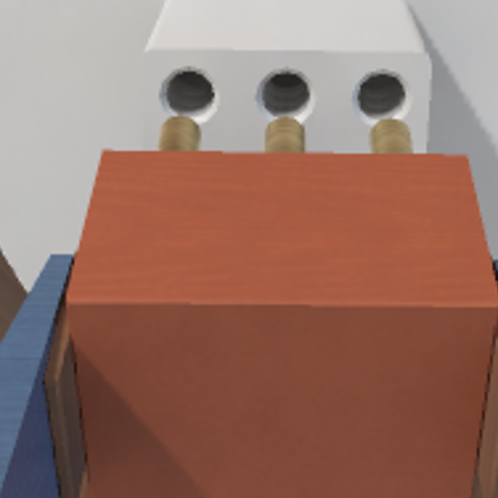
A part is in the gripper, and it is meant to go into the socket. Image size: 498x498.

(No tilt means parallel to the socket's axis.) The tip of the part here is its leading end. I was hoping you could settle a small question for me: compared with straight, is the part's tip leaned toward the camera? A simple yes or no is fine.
Yes

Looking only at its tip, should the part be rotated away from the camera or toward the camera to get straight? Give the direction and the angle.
Away from the camera, 11°

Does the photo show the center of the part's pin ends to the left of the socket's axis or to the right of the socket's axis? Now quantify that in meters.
0.000 m

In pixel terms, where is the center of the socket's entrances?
(285, 143)

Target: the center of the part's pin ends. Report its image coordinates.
(284, 179)

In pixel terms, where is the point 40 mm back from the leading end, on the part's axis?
(282, 410)

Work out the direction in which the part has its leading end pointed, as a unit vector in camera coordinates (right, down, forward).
[0.00, -0.59, 0.81]

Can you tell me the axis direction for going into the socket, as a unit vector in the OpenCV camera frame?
[0.00, -0.42, 0.91]

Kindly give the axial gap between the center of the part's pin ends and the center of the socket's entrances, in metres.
0.013 m

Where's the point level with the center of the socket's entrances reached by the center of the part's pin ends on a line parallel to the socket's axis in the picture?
(285, 144)
